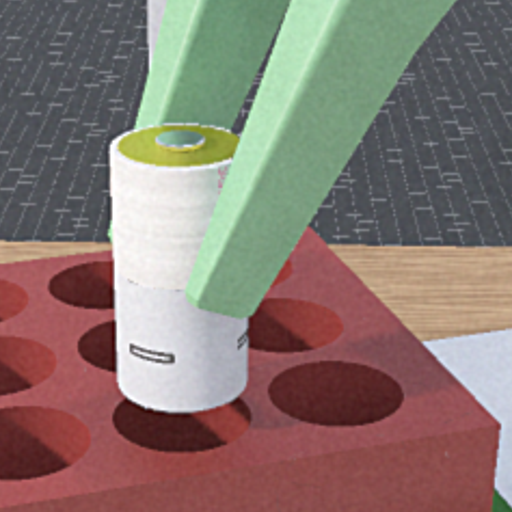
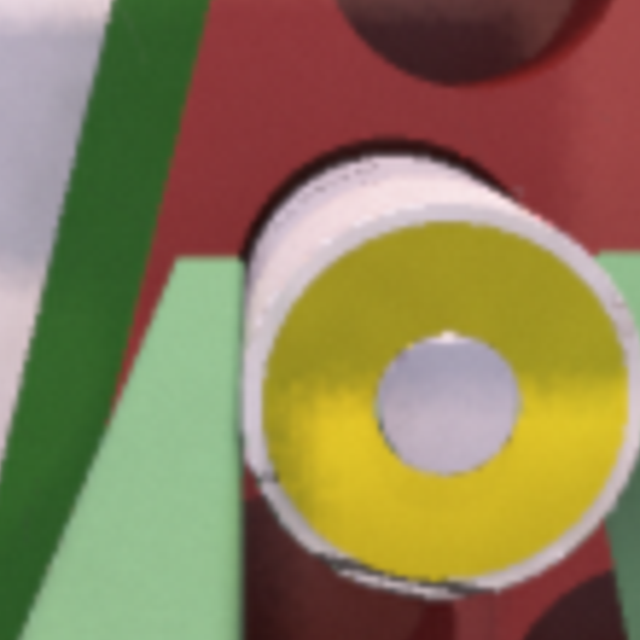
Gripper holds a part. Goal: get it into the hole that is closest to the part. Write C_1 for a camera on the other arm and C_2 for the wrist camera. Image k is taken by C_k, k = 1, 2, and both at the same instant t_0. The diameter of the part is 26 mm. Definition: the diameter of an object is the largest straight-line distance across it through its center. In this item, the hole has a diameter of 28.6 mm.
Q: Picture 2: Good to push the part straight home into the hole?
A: Yes. It's lined up and straight, so push it straight in.
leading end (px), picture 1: (182, 381)
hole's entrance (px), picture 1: (182, 416)
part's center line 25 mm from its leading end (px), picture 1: (181, 268)
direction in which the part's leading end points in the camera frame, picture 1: [0.00, 0.88, 0.47]
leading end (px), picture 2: (393, 303)
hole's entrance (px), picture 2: (390, 291)
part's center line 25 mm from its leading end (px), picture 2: (415, 345)
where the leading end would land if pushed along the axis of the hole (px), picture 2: (387, 292)
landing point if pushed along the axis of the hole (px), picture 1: (182, 416)
